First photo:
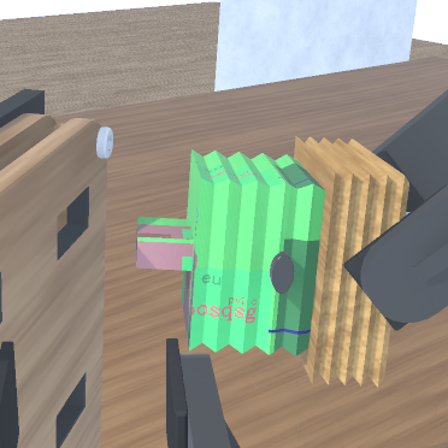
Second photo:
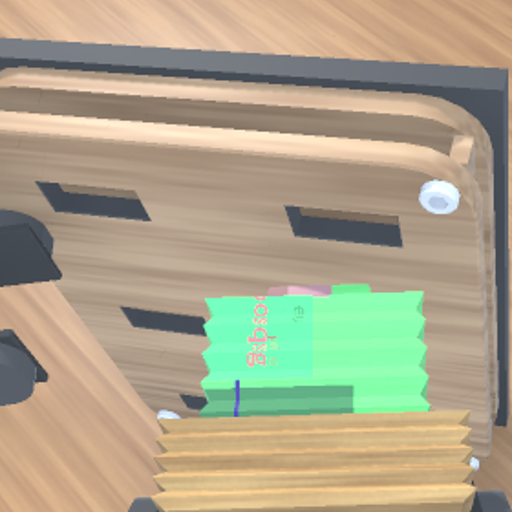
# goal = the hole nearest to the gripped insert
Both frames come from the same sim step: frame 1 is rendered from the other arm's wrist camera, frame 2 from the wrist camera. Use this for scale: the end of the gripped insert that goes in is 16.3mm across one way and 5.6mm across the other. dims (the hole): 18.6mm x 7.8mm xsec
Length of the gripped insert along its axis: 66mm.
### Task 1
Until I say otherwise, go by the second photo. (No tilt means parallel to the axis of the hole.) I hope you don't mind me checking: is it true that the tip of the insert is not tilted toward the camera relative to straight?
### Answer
Yes

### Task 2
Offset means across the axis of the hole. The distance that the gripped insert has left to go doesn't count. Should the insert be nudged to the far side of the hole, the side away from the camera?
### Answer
No

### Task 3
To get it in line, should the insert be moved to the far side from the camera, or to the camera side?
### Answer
To the camera side, 2.1 mm.

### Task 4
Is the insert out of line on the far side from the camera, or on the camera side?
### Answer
On the far side from the camera, 2.1 mm.

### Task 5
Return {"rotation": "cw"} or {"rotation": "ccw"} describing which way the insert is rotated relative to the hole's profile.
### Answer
{"rotation": "cw"}

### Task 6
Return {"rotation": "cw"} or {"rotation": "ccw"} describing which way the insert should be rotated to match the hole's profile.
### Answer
{"rotation": "ccw"}

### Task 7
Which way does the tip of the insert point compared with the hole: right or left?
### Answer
Left

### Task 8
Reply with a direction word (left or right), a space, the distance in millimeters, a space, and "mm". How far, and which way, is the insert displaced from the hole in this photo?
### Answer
left 0.8 mm

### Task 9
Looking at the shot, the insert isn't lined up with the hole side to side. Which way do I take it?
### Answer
Right
